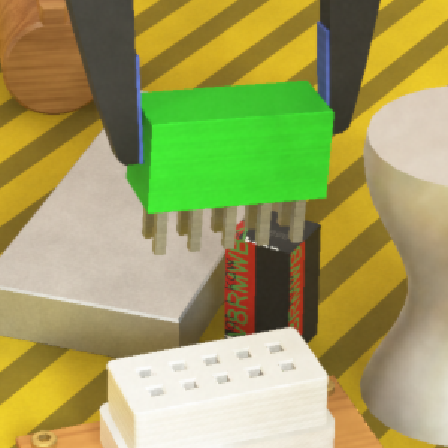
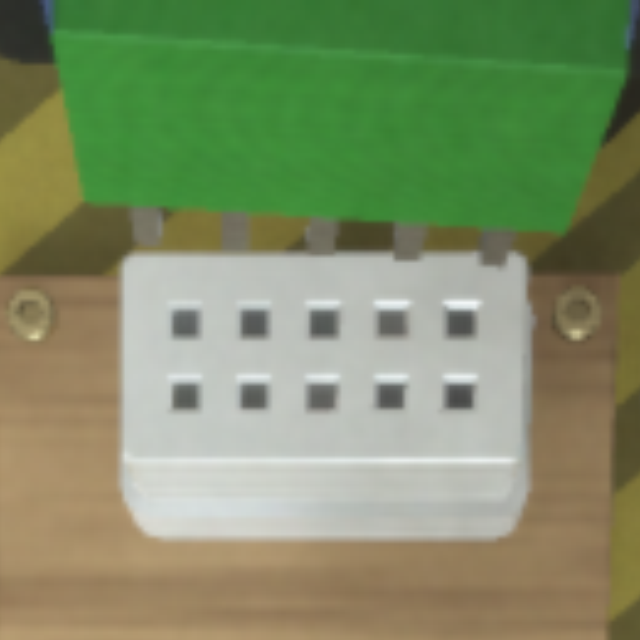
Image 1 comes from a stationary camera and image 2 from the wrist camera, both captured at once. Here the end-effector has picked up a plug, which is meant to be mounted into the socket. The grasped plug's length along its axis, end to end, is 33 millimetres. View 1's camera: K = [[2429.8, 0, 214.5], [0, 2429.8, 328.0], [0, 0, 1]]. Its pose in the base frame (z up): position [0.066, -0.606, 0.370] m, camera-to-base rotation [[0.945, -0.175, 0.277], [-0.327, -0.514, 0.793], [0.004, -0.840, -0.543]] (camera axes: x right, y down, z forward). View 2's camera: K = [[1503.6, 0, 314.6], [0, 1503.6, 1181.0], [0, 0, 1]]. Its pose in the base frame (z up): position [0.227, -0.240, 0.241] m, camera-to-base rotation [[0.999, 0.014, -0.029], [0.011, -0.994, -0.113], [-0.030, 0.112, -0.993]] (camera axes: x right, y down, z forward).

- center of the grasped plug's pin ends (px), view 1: (222, 238)
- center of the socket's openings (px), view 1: (217, 368)
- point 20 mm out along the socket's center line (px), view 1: (217, 295)
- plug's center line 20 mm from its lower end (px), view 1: (228, 157)
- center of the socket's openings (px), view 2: (322, 357)
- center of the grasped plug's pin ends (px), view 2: (322, 197)
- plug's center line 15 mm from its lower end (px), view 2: (331, 93)
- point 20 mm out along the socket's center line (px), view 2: (317, 272)
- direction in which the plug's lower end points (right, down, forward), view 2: [-0.04, -0.08, 1.00]
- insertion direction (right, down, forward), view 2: [0.03, -0.11, 0.99]
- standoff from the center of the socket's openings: 35 mm
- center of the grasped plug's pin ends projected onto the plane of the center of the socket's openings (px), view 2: (330, 360)
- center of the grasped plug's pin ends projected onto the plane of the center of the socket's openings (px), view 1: (221, 368)

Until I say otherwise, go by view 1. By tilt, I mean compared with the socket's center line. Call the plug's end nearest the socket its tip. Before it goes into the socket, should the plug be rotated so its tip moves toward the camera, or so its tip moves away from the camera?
It should be rotated so its tip moves away from the camera.

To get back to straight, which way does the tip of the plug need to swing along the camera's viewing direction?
Away from the camera

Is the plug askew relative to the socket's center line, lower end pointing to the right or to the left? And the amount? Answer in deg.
3.4 degrees left

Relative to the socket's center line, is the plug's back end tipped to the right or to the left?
right

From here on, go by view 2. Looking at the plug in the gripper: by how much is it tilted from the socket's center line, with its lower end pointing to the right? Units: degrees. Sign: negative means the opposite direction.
-4.4

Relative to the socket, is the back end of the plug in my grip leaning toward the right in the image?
Yes
